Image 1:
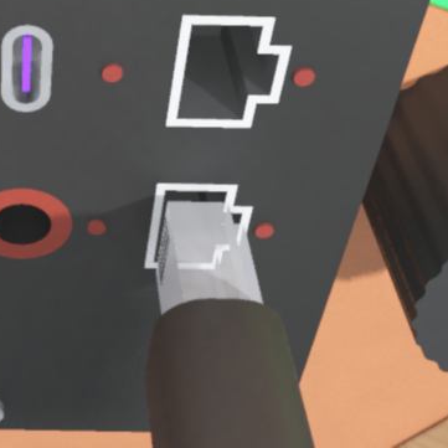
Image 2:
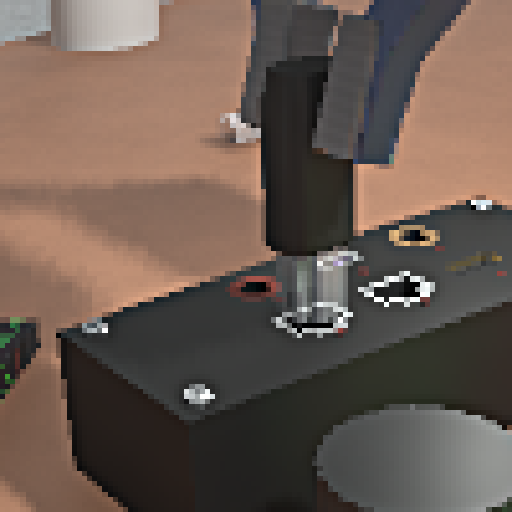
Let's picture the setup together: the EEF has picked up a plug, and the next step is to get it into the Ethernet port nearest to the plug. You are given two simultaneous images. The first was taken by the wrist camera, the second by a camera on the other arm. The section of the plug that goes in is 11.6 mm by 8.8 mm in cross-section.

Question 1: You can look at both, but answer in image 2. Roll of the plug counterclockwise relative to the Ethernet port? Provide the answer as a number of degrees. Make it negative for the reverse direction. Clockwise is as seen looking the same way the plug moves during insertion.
0
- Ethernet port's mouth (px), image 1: (189, 227)
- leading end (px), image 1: (190, 236)
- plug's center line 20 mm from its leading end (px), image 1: (218, 394)
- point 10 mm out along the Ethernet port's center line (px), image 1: (201, 298)
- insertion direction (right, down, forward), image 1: [0.01, -0.61, 0.79]
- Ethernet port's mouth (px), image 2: (312, 318)
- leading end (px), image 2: (312, 311)
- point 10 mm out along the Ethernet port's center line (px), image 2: (311, 271)
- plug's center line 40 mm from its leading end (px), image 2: (308, 117)
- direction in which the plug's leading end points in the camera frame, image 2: [0.02, 0.80, 0.60]
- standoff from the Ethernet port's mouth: 1 mm
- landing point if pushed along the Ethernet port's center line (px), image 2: (312, 318)
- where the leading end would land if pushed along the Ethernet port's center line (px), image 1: (189, 227)
